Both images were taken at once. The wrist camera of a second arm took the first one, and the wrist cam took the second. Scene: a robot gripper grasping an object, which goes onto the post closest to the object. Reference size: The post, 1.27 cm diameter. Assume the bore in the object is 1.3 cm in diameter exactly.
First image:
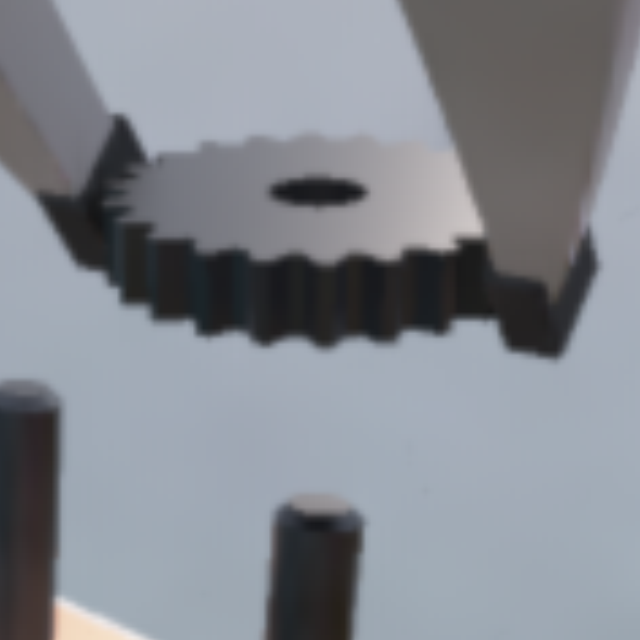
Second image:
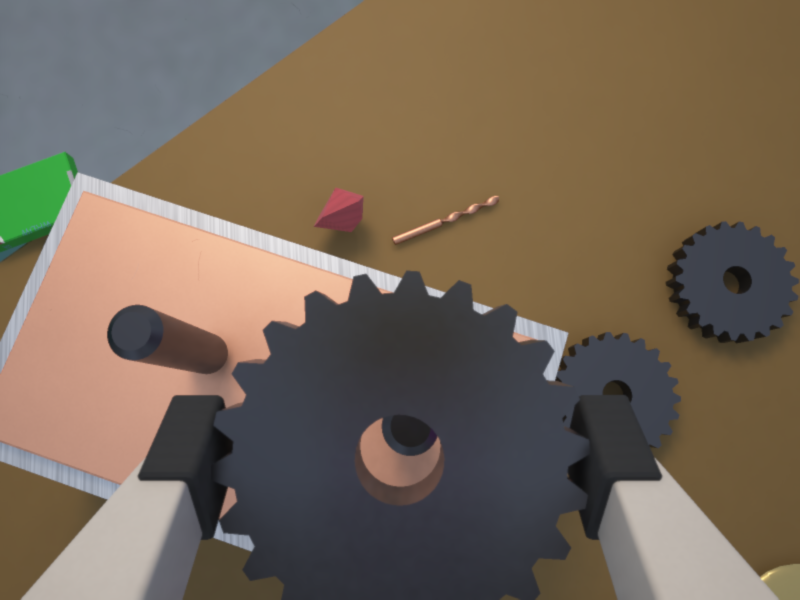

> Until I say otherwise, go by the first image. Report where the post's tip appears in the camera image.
(320, 503)

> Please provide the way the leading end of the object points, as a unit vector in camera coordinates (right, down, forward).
[0.00, 0.86, 0.51]

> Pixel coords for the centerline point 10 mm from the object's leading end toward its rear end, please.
(317, 196)

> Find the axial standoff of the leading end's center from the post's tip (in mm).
32.0

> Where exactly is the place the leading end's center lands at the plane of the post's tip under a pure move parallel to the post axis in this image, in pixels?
(298, 504)

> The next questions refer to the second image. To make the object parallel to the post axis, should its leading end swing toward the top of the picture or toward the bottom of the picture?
Down

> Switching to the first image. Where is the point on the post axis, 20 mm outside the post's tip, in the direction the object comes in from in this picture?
(332, 361)

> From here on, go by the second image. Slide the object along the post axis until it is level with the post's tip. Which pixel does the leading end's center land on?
(400, 437)

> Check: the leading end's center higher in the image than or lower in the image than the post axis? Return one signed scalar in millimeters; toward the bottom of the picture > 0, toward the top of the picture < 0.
2.3

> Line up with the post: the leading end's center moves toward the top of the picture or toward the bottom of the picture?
Up

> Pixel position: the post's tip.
(410, 426)

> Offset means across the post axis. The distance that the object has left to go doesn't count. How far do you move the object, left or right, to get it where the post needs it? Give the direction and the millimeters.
2.2 mm right

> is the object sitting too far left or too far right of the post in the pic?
too far left

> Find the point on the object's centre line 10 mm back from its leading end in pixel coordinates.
(399, 458)

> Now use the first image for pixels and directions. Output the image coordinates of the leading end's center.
(317, 272)

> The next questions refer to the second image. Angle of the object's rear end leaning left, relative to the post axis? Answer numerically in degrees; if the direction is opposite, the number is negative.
1

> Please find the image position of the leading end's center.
(400, 445)

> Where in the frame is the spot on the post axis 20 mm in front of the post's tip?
(412, 429)

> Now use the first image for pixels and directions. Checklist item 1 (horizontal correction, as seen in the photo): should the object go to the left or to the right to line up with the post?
Right

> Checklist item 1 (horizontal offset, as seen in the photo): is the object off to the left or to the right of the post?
Left
